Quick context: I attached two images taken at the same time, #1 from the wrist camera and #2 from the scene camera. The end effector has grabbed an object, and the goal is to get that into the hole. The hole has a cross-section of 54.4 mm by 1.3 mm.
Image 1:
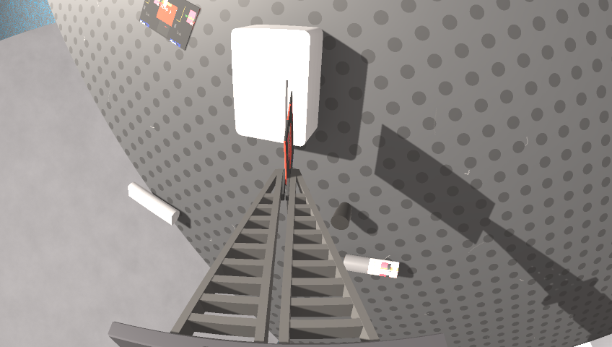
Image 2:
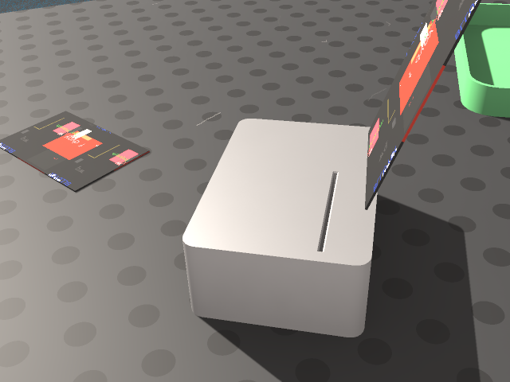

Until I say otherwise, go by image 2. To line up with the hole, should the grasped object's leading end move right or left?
Left
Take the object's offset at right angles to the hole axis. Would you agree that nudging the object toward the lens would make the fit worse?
Yes
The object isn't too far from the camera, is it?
No, it isn't.
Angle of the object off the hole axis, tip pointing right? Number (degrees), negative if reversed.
-19
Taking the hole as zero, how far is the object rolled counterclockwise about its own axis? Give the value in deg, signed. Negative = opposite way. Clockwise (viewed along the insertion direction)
2
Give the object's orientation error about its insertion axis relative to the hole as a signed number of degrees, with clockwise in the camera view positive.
-2°
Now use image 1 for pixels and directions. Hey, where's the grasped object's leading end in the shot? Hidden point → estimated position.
(292, 122)
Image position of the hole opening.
(286, 110)
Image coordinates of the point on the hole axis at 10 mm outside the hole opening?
(282, 114)
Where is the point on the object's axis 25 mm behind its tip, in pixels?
(291, 136)
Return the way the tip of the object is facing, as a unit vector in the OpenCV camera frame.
[0.00, -0.55, 0.84]
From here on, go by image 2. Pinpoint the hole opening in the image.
(328, 207)
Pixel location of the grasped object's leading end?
(367, 167)
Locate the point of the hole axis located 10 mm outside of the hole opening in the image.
(329, 187)
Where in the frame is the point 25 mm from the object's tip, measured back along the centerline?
(395, 113)
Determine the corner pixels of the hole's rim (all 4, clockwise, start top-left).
(334, 173), (337, 173), (322, 249), (319, 248)
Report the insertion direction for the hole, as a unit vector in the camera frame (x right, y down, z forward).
[0.03, 0.82, 0.57]
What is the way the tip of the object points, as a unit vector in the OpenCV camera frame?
[-0.28, 0.74, 0.60]
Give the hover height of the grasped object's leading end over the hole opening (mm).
22
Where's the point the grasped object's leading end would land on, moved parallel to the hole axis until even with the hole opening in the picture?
(363, 213)
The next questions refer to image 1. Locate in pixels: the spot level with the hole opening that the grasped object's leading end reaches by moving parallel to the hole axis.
(301, 113)
